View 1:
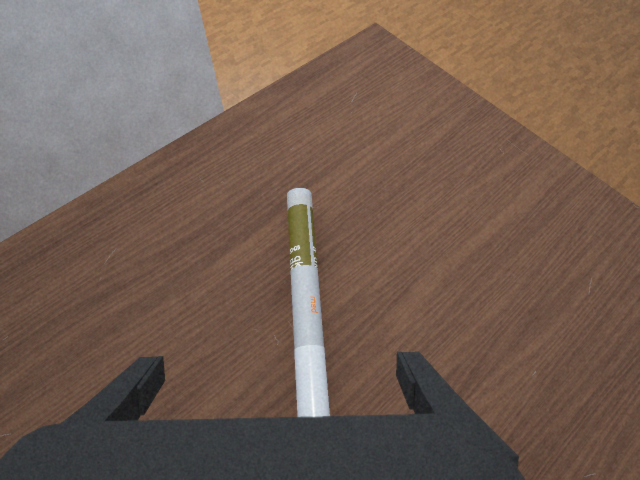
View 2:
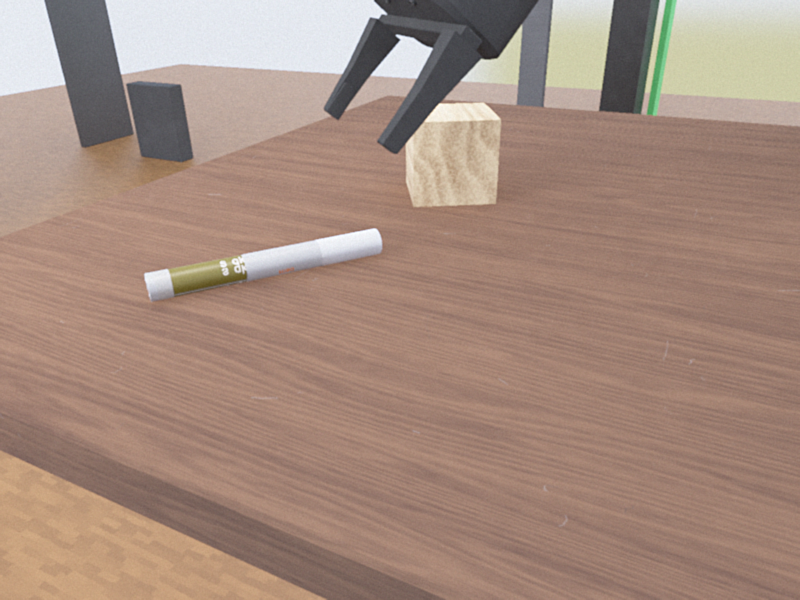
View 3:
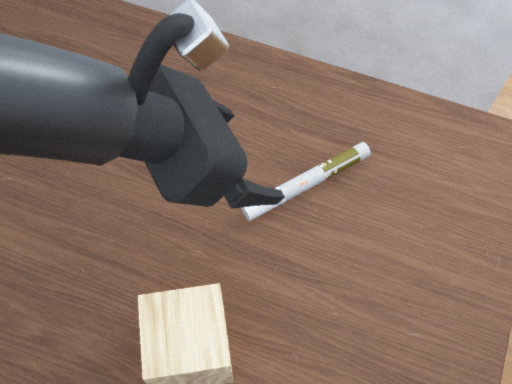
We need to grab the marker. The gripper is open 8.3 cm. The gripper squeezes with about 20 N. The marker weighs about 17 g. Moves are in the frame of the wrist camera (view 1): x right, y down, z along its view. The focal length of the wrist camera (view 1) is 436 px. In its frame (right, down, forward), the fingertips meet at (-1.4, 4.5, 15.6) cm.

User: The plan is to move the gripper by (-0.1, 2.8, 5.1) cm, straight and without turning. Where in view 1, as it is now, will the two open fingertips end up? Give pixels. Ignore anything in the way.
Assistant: (200, 394) and (375, 390)

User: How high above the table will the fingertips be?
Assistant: 2.5 cm

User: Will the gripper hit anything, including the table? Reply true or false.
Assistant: false

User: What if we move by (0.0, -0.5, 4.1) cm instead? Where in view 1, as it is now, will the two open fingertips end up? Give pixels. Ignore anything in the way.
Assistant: (197, 330) and (380, 327)

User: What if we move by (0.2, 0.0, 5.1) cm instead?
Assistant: (207, 336) and (382, 333)

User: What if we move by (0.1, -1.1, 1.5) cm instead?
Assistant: (182, 329) and (393, 325)
